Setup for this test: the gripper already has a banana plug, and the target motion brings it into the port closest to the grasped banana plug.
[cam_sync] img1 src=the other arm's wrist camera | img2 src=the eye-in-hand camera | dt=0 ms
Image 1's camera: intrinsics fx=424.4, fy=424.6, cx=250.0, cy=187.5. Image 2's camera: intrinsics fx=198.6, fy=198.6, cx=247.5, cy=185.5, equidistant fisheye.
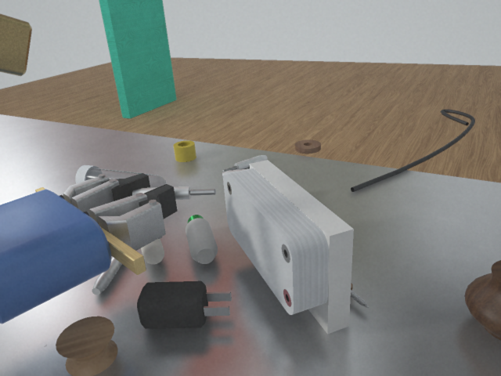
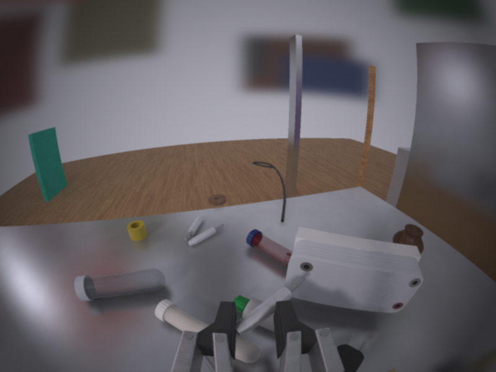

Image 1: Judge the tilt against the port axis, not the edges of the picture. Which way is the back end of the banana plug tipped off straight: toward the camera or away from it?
The back end is tipped away from the camera.
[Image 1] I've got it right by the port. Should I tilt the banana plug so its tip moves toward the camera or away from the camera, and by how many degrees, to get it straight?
Tip away from the camera, 23.6°
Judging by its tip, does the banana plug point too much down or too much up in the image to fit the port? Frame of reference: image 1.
down
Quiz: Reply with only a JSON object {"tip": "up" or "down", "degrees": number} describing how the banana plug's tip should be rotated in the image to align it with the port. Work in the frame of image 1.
{"tip": "up", "degrees": 10.9}
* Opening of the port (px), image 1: (229, 188)
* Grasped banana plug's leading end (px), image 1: (215, 191)
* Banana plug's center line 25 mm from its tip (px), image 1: (180, 193)
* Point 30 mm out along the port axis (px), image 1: (187, 197)
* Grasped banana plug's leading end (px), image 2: (303, 277)
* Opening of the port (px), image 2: (306, 266)
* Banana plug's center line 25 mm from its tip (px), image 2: (279, 299)
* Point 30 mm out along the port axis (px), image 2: (297, 299)
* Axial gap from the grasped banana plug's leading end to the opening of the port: 10.2 mm
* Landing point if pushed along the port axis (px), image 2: (306, 267)
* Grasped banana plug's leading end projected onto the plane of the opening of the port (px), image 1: (229, 188)
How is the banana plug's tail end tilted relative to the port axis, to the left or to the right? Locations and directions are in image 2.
Left
